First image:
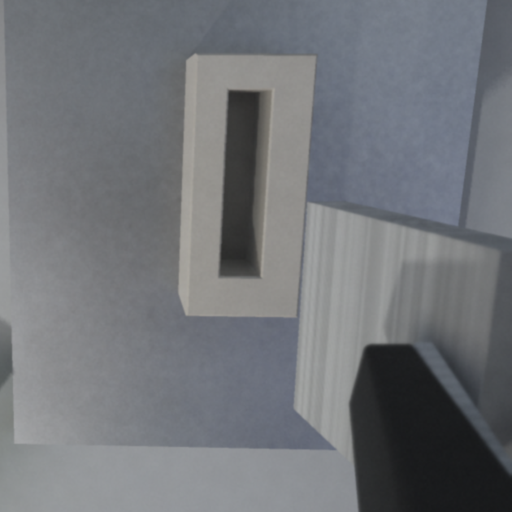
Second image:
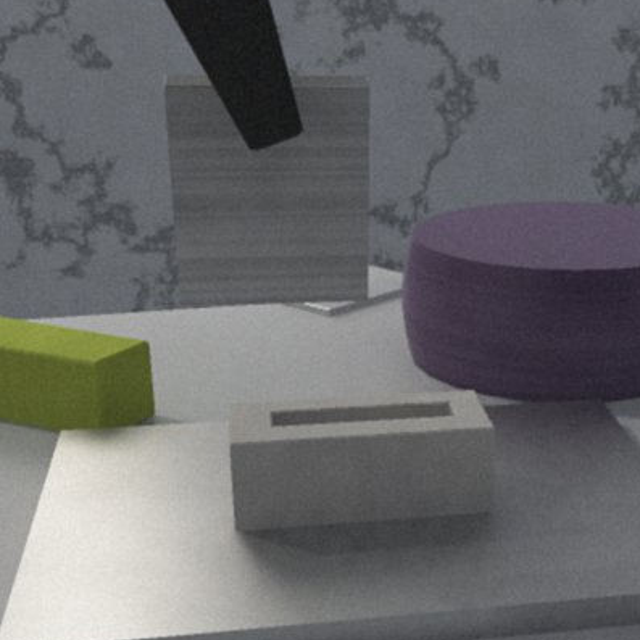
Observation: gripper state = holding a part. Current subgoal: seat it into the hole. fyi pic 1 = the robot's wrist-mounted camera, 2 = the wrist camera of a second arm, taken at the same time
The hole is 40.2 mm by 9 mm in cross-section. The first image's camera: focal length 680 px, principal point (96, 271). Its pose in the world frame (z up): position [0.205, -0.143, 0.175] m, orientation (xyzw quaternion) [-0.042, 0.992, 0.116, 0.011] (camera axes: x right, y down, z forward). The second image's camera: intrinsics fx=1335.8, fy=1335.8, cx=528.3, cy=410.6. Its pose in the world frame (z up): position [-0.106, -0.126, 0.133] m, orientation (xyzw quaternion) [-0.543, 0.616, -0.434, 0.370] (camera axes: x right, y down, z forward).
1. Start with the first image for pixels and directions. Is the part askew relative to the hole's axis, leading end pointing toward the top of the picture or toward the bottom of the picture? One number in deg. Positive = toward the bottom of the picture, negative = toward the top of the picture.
+1
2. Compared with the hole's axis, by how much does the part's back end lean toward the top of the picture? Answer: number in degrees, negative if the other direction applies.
+1
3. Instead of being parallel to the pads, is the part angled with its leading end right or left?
Left
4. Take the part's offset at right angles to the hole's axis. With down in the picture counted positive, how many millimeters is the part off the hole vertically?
18.4 mm
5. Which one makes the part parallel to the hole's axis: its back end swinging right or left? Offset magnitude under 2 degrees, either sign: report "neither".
Left
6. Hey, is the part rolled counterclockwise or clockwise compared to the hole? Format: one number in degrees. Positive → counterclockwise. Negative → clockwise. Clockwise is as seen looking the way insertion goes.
0
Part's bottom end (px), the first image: (318, 307)
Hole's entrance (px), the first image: (245, 186)
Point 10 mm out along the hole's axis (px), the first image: (254, 191)
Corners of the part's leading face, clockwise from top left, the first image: (306, 201), (344, 200), (328, 406), (293, 408)
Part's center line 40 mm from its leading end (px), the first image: (471, 394)
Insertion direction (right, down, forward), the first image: [0.03, -0.23, 0.97]
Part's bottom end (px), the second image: (274, 297)
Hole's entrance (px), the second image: (363, 413)
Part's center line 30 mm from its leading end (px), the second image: (270, 158)
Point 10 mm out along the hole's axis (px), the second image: (362, 371)
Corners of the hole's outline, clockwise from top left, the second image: (271, 411), (449, 401), (455, 415), (272, 426)
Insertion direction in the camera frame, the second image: [-0.02, 0.94, 0.35]
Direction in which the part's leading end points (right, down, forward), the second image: [-0.07, 0.86, 0.51]
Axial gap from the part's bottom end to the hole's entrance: 30.1 mm
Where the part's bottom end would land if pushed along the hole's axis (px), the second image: (281, 432)
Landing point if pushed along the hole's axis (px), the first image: (279, 269)
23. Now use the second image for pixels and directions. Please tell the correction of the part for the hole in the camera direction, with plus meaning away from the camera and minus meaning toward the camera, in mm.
+9.4 mm
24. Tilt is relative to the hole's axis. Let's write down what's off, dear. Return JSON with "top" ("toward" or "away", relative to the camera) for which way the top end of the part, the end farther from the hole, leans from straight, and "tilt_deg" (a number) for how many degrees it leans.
{"top": "toward", "tilt_deg": 10}
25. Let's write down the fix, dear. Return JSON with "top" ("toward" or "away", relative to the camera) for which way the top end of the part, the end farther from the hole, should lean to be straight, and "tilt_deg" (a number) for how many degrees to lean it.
{"top": "away", "tilt_deg": 10}
